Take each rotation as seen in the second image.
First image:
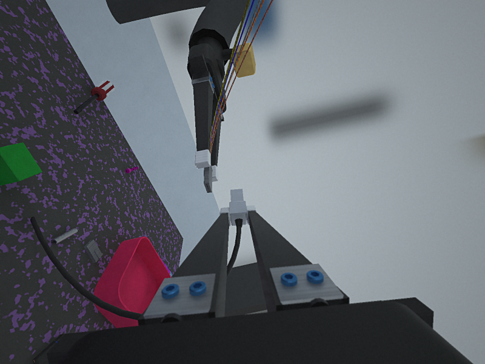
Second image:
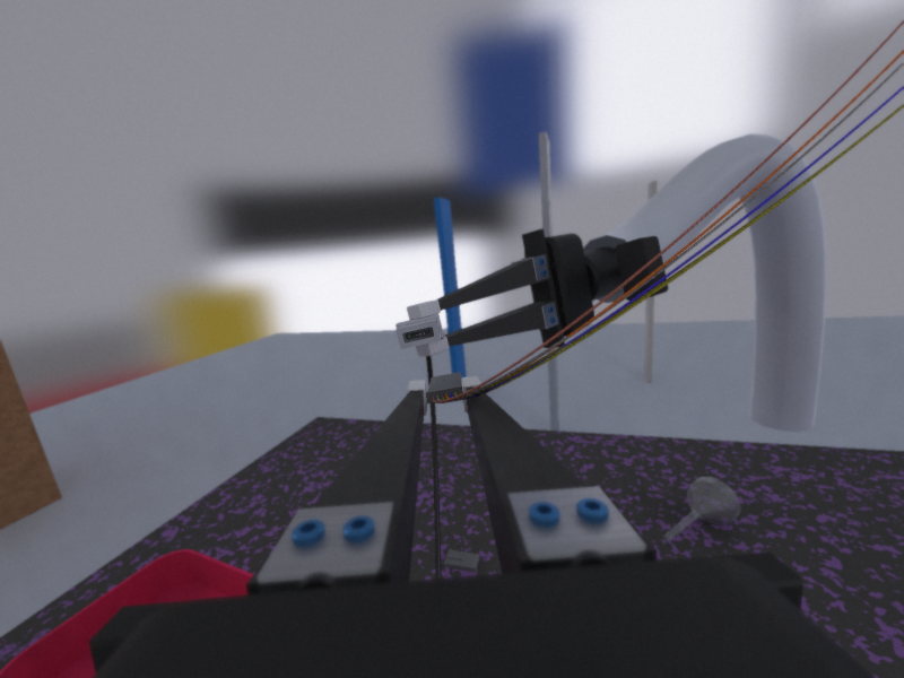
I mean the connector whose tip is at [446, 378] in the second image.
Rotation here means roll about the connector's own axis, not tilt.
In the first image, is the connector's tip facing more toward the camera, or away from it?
Toward
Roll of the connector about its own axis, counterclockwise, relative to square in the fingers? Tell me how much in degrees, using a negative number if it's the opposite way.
+8
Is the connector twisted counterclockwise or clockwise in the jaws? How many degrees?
8 deg counterclockwise
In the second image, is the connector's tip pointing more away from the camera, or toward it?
Away
